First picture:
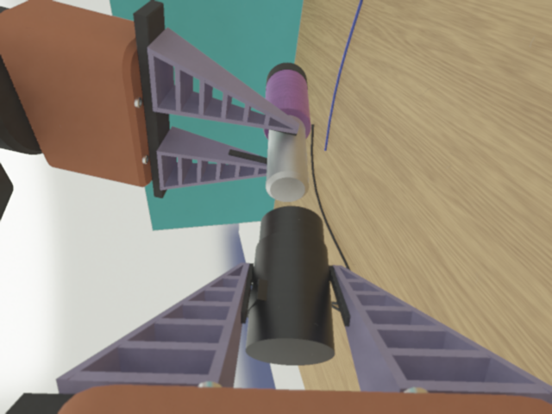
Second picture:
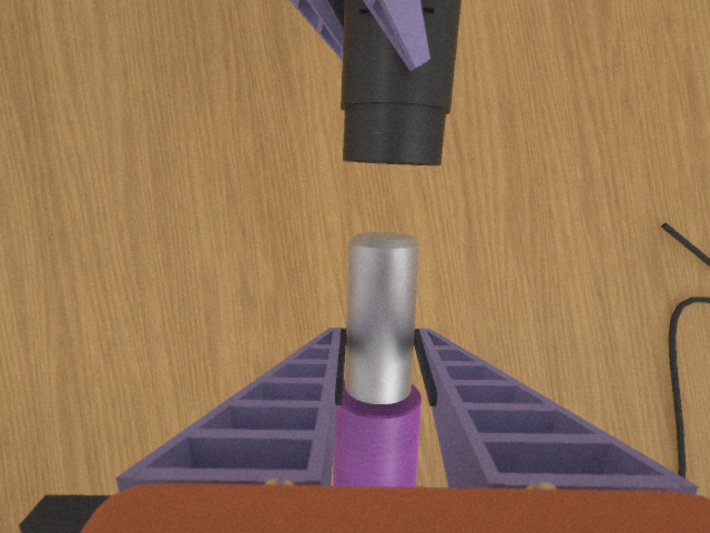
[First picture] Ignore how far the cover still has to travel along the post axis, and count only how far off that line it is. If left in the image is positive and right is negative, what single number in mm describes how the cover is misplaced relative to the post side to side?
-1.7 mm

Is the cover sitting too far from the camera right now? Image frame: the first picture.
Yes

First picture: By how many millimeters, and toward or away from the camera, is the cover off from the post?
1.9 mm away from the camera.
